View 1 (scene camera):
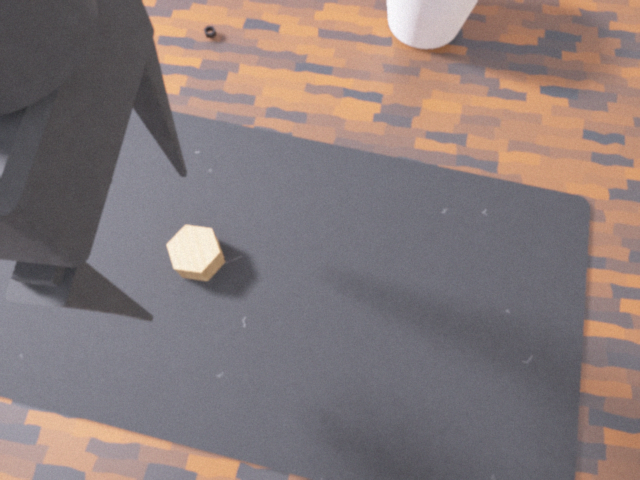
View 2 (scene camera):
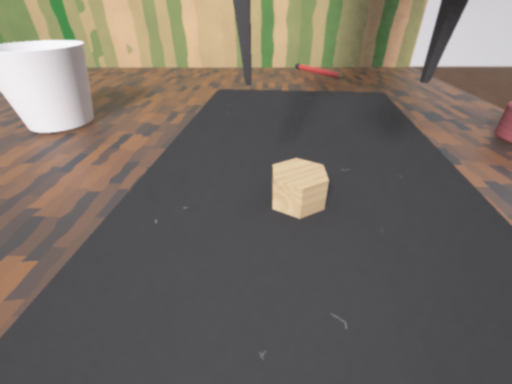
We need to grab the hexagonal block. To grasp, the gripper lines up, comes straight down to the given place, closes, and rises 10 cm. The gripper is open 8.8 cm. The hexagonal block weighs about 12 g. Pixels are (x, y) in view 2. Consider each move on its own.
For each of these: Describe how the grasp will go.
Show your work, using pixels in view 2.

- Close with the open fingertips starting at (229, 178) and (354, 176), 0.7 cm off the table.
Way in: clear.
The fingers overlap it by 1.5 cm from their tips.
They only catch its edge, so the first finger pushes it aside.
Answer: A finger catches its edge, and pushes it aside.

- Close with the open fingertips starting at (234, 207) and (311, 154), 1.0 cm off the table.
Way in: clear.
The fingers overlap it by 1.2 cm from their tips.
They only catch its edge, so the first finger pushes it aside.
Answer: A finger catches its edge, and pushes it aside.

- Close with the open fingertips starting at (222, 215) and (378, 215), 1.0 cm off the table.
Way in: clear.
Between the pads: nothing. They close 0.7 cm to the side of it.
Answer: The fingers miss it, and close on air.

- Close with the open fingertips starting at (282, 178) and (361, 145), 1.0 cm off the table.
Way in: a finger hits the hexagonal block at (281, 164).
Answer: A finger hits the hexagonal block on the way in.

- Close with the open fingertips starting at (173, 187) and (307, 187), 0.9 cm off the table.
Way in: a finger hits the hexagonal block at (313, 172).
Answer: A finger hits the hexagonal block on the way in.
